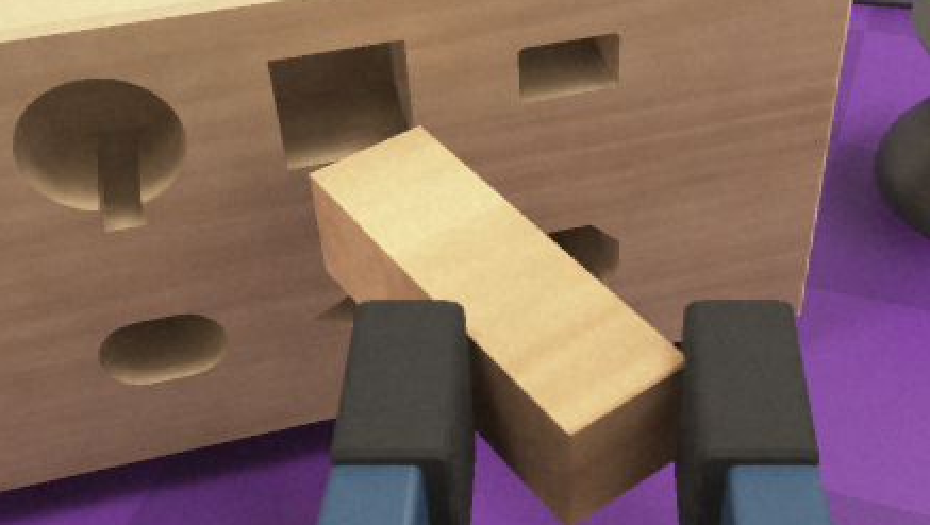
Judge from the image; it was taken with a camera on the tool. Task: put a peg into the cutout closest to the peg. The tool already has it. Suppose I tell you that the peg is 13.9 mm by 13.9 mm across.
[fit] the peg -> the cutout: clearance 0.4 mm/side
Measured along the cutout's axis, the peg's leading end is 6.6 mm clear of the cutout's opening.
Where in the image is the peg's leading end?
(370, 197)
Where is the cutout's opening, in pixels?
(344, 106)
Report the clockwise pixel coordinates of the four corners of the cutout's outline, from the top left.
(267, 61), (404, 39), (415, 146), (287, 169)
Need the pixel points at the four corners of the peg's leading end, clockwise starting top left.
(307, 172), (418, 124), (427, 218), (324, 268)
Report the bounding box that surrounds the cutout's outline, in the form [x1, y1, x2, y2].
[267, 39, 415, 169]
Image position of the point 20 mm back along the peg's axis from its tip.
(472, 295)
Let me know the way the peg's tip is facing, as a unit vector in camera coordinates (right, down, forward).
[-0.62, -0.52, 0.59]
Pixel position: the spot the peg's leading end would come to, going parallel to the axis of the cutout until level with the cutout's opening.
(361, 161)
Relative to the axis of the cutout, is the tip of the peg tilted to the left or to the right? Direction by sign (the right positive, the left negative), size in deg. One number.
-21
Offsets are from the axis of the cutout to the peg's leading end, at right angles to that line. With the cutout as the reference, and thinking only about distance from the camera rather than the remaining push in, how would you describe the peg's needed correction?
Closer to the camera
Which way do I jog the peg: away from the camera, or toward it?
toward
